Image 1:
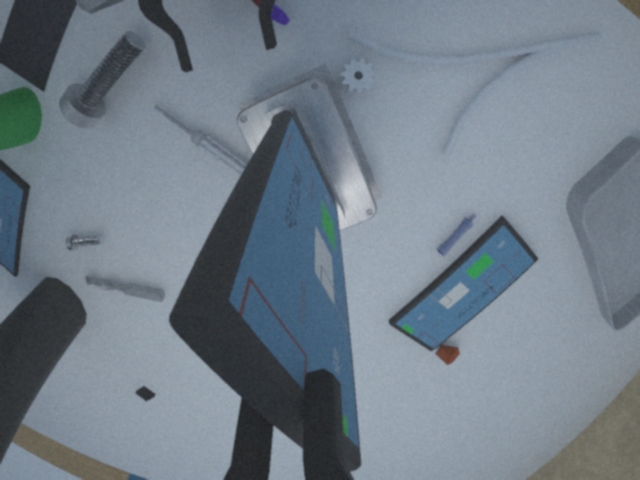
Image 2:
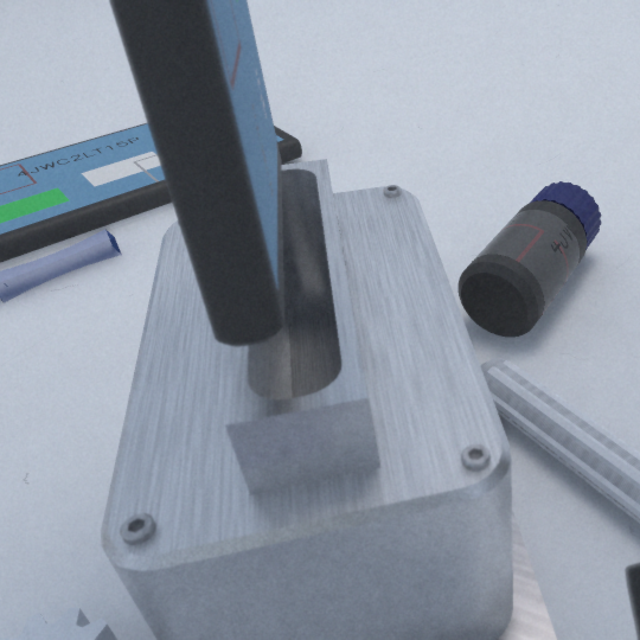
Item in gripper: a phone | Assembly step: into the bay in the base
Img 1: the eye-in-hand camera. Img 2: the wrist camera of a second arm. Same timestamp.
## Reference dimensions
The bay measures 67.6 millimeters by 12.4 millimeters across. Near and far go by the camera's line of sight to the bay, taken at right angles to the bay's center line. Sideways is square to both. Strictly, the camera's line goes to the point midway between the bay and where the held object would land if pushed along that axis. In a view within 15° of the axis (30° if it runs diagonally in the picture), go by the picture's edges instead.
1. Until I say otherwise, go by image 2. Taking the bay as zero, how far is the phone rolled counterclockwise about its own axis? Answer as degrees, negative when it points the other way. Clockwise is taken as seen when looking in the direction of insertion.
0
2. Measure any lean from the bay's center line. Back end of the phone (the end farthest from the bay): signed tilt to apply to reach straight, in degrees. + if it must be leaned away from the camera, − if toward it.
-4°
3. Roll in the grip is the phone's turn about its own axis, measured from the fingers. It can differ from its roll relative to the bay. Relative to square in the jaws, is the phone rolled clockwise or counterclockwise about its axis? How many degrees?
0°
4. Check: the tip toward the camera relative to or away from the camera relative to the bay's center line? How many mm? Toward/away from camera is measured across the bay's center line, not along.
Toward, 2 mm
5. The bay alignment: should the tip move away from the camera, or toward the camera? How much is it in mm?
Away, 2 mm
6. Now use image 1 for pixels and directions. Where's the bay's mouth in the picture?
(305, 169)
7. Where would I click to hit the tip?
(308, 165)
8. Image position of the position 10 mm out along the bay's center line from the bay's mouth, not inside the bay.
(303, 174)
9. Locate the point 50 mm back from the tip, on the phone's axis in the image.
(305, 208)
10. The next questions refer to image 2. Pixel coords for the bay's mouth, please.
(288, 258)
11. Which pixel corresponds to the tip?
(256, 233)
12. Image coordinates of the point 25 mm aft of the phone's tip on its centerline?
(214, 66)
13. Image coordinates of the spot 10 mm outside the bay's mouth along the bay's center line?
(275, 204)
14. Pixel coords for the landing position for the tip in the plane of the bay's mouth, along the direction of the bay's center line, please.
(266, 270)
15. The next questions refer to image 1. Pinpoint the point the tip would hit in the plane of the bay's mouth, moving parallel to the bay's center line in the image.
(309, 162)
